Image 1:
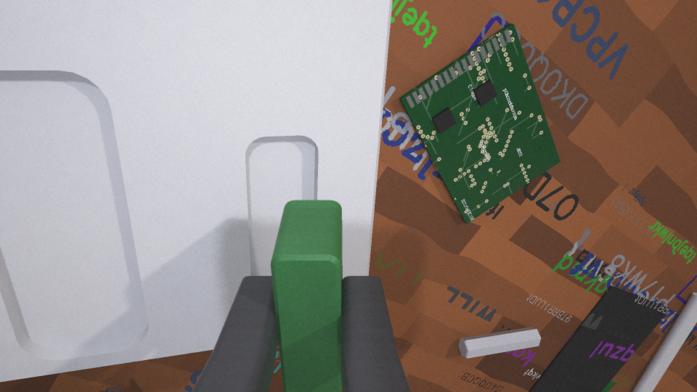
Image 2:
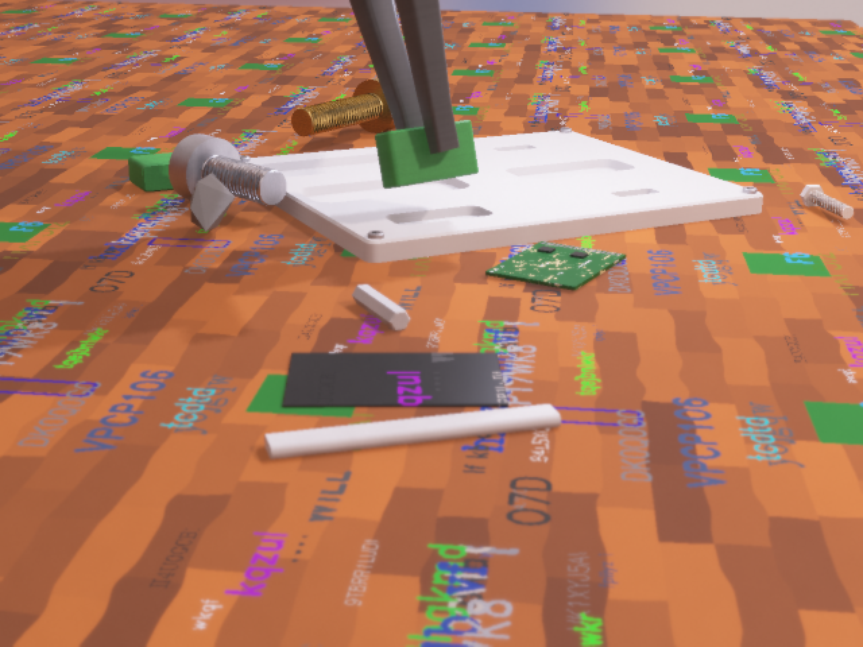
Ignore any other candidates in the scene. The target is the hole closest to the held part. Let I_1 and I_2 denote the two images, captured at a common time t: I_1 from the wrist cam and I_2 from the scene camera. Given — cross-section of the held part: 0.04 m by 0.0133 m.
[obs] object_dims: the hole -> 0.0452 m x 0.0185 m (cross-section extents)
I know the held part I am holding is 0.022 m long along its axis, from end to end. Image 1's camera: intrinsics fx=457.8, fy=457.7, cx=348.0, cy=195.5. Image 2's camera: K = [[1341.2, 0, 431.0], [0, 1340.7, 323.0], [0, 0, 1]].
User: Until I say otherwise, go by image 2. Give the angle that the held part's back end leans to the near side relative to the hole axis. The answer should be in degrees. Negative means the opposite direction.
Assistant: -12
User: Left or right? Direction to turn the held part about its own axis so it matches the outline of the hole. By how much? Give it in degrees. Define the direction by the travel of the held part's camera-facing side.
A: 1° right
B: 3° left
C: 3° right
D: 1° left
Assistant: B
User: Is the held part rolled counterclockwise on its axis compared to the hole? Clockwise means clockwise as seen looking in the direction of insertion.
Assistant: Yes
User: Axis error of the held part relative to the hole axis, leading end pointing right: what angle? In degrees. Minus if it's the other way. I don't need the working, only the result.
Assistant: +10
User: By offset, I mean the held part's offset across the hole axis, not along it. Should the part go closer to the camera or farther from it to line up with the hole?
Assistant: Farther
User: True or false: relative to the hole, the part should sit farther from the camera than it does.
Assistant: True
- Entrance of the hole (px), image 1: [283, 216]
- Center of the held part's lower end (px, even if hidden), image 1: [315, 268]
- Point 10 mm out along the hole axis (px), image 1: [289, 235]
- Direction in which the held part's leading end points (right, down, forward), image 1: [0.00, -0.48, 0.88]
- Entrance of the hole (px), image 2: [439, 215]
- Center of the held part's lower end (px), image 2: [431, 181]
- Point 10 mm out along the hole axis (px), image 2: [439, 191]
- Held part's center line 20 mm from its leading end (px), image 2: [423, 132]
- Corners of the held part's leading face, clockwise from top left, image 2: [383, 189], [464, 175], [478, 173], [397, 187]
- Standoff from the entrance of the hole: 16 mm
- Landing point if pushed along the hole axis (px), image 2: [431, 219]
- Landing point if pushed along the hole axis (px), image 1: [303, 235]
